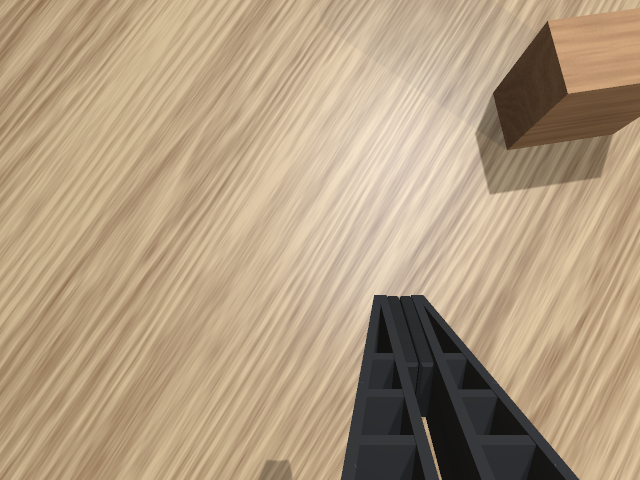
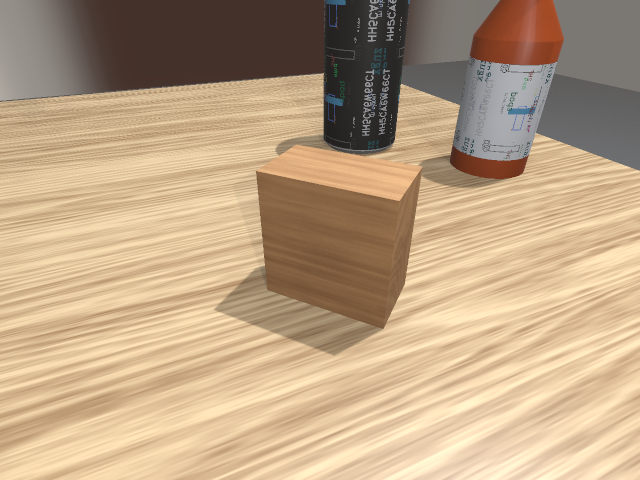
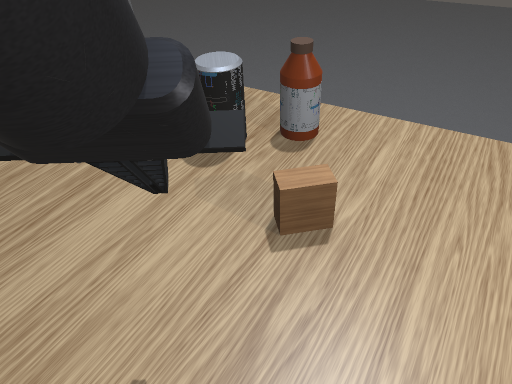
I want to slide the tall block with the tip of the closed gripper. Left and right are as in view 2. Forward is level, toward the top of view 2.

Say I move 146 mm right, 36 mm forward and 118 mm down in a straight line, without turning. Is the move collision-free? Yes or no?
No
